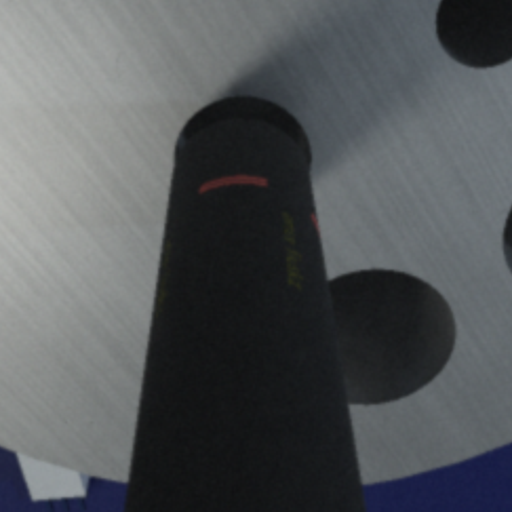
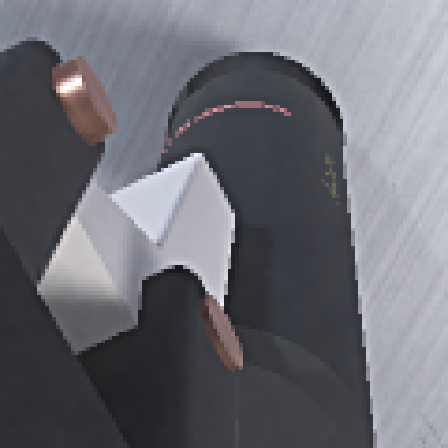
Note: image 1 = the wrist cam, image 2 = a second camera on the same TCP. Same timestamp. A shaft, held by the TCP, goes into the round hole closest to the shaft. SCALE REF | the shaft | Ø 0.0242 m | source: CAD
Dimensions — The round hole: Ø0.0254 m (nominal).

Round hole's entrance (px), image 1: x=242, y=160
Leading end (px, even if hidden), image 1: x=240, y=177
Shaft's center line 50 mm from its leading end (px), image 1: x=243, y=356
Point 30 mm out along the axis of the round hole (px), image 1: x=242, y=245
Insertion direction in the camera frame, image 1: [0.00, -0.50, 0.86]
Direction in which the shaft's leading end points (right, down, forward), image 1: [-0.01, -0.50, 0.86]
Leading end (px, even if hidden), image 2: x=255, y=154
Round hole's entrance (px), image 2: x=255, y=140
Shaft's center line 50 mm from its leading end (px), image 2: x=241, y=265
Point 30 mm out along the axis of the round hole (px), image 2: x=249, y=197
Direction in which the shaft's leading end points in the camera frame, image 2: [0.00, -0.35, 0.94]
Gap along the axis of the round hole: 6.9 mm
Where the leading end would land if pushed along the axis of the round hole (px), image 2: x=256, y=142
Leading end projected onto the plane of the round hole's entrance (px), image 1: x=241, y=160
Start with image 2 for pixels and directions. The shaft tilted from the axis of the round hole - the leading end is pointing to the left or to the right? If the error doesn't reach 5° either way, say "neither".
neither
